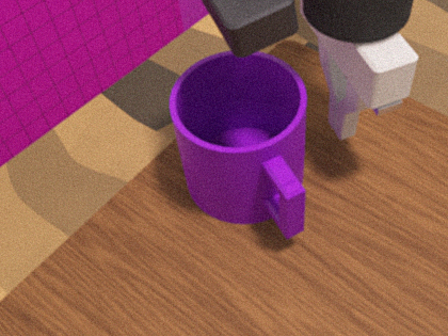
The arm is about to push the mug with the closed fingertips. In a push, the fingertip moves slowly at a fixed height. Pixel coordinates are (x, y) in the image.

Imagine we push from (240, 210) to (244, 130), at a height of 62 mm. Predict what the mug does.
It slides along with almost no turn.
